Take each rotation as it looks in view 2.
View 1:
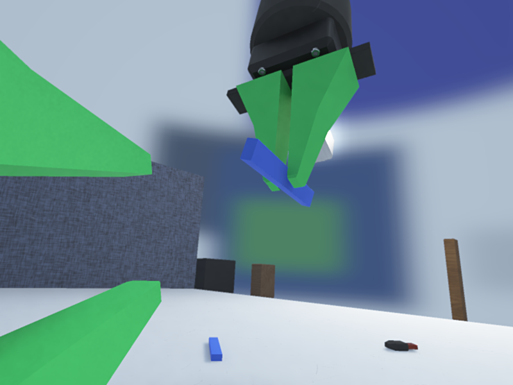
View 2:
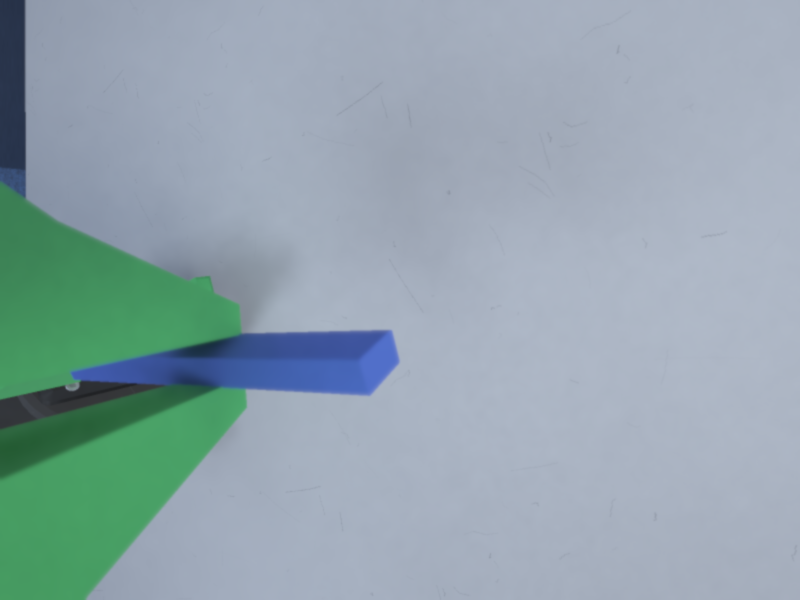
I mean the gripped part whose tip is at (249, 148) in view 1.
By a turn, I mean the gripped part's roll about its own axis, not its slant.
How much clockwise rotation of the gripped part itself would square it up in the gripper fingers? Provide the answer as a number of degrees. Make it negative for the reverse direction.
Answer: 19
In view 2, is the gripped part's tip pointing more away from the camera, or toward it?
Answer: away
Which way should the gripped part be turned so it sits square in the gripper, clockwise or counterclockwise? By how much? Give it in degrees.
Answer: 19° clockwise
